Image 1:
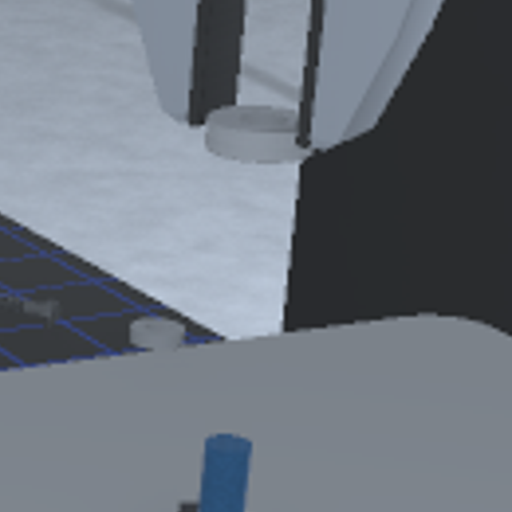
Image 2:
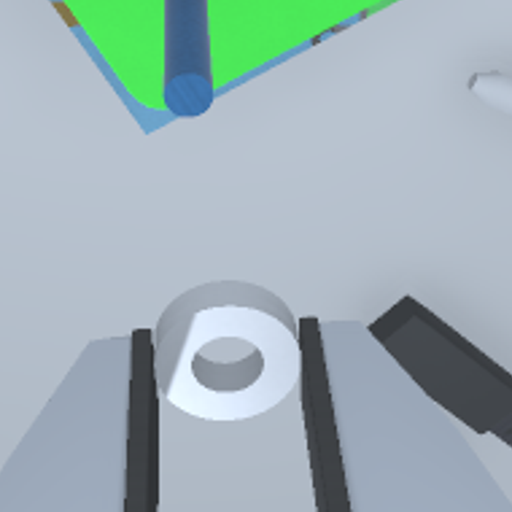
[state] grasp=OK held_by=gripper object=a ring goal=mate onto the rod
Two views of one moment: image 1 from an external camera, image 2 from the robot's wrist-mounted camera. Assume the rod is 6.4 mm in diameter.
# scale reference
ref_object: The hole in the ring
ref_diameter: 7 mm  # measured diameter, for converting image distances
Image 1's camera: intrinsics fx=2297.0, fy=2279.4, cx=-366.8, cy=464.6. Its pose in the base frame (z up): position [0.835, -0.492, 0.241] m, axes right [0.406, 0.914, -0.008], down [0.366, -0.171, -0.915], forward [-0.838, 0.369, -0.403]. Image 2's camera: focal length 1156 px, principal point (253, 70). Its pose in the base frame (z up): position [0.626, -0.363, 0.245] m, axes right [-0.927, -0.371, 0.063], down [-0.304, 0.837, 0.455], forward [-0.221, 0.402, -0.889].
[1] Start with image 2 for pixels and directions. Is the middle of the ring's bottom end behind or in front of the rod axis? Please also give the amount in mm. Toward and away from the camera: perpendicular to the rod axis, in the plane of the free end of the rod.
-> 5.4 mm behind
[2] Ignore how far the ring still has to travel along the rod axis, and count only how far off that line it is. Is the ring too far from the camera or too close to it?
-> Too far from the camera, by 5.4 mm.
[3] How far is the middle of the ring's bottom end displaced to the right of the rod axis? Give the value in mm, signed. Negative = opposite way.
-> 2.9
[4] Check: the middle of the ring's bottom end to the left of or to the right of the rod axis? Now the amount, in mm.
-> 2.9 mm right
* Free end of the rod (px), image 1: (228, 443)
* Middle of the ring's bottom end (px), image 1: (258, 149)
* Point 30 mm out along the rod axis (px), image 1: (250, 239)
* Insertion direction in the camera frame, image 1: [0.01, 0.92, 0.40]
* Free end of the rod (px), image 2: (188, 95)
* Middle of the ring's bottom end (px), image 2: (225, 336)
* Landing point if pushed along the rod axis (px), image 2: (212, 130)
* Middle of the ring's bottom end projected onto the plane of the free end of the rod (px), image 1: (229, 426)
